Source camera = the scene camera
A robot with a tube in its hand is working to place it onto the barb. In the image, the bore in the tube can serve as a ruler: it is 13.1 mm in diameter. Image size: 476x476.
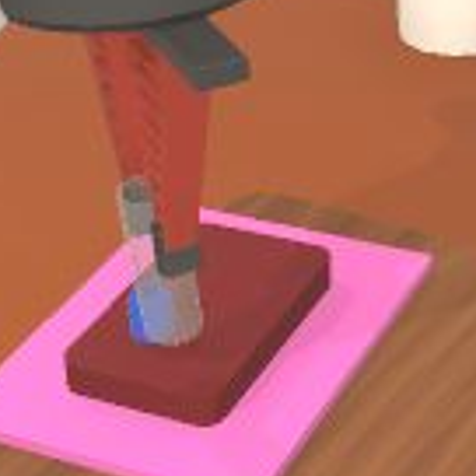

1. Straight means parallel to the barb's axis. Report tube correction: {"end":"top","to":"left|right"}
{"end":"top","to":"right"}
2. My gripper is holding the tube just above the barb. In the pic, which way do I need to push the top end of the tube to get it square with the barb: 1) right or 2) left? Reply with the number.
1
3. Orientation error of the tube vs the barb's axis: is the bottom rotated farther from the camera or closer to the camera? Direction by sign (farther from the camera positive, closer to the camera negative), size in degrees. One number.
2.4
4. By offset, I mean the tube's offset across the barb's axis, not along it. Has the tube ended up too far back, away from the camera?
No
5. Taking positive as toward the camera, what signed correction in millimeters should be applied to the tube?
-21.4 mm
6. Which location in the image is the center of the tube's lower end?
[174, 327]
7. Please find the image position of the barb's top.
[148, 290]
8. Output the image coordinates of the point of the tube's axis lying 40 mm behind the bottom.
[149, 206]
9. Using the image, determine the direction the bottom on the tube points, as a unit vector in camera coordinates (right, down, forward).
[0.13, 0.84, 0.53]
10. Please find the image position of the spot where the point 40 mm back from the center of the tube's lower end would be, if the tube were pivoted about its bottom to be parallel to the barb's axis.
[162, 201]
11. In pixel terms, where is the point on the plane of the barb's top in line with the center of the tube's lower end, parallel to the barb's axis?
[174, 330]
